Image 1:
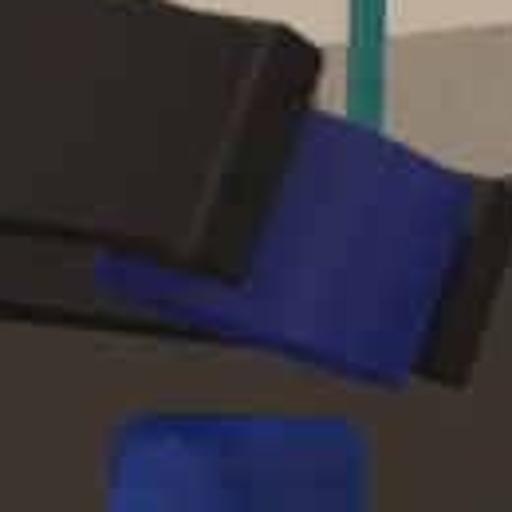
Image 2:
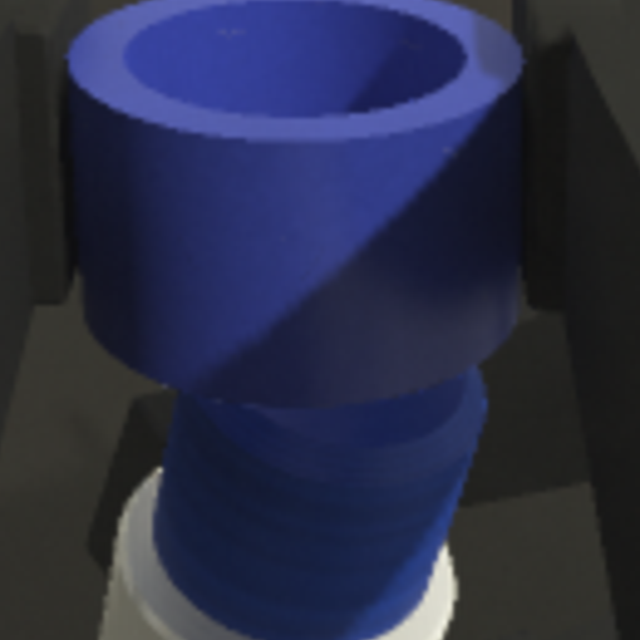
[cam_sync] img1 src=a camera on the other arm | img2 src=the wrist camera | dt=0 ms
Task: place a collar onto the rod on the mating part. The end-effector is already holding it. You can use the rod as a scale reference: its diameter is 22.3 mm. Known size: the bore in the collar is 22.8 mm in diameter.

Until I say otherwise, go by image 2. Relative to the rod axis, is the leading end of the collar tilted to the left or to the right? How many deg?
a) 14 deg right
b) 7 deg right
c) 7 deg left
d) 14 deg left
a
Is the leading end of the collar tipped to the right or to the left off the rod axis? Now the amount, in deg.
Right, 14 deg
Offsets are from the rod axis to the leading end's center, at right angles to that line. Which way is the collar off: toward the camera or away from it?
Toward the camera, 3.1 mm.
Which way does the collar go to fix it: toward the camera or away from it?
Away from the camera, 3.1 mm.
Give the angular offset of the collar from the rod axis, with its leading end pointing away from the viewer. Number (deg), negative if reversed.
-13
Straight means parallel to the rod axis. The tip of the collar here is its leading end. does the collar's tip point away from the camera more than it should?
no
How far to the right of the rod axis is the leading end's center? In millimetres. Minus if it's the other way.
-3.8
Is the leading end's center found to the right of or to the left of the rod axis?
Left
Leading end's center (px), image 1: (244, 336)
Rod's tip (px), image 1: (237, 415)
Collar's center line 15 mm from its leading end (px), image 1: (300, 179)
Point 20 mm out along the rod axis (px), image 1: (241, 184)
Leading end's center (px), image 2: (300, 301)
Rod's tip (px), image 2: (342, 357)
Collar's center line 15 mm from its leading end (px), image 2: (296, 104)
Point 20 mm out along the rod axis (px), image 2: (398, 147)
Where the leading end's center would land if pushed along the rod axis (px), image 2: (283, 371)
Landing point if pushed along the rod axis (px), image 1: (242, 414)
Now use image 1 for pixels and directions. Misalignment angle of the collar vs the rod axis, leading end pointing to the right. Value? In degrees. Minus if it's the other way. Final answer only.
-18
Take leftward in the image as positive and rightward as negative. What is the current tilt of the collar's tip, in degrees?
18°
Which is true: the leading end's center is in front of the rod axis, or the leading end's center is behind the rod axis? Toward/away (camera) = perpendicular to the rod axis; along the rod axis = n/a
Behind
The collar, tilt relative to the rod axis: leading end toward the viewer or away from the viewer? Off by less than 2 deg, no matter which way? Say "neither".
neither
